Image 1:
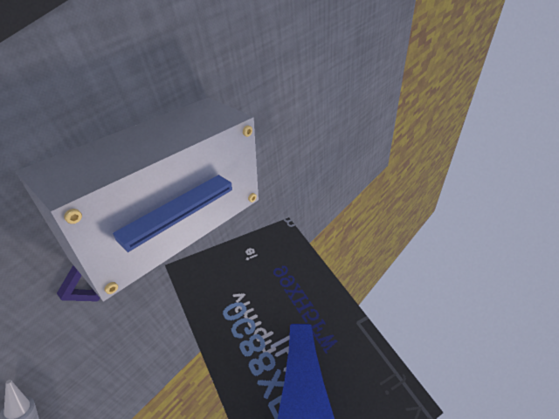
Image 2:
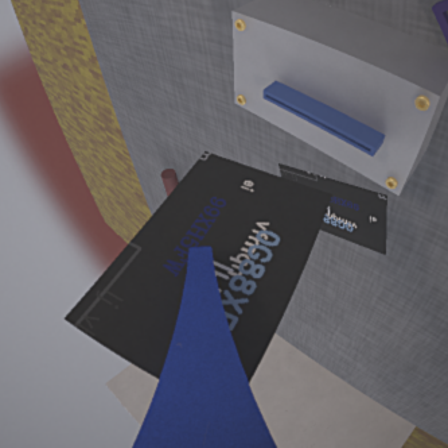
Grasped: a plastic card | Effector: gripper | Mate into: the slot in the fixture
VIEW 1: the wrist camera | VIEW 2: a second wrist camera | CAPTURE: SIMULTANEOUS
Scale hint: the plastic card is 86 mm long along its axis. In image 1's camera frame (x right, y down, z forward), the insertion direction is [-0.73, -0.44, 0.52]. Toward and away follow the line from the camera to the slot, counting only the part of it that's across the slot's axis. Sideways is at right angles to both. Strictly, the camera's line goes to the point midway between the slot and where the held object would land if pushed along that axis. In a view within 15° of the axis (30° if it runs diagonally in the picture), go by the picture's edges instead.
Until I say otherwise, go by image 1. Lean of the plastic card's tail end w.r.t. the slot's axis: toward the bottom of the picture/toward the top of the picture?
Down
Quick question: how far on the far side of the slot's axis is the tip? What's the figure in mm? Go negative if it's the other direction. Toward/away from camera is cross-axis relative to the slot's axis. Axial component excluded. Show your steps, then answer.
Image 1: tip at (231, 239), slot at (184, 214)
Image 2: tip at (266, 172), slot at (315, 121)
Let g be the gap along the axis, d the offset away from image 1's camera, and s the offset downward in image 1
s ≈ -3.3 mm
In image 1 it looks 20.7 mm out along the axis: 0.73 g + 0.69 d + 0.01 s = 20.7
In image 2 it looks 27.2 mm out along the axis: 0.72 g - 0.38 d - 0.58 s = 27.2
Solving: g = 32.7 mm, d = -4.6 mm
Final answer: -4.6
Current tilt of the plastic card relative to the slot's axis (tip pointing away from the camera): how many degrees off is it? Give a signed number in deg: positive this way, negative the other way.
4
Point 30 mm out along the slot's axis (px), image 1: (227, 246)
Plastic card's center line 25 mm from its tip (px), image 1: (260, 287)
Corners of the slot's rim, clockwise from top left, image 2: (267, 95), (369, 148), (368, 150), (267, 97)
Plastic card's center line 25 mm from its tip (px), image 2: (240, 217)
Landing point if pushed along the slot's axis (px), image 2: (312, 129)
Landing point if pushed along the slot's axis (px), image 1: (183, 204)
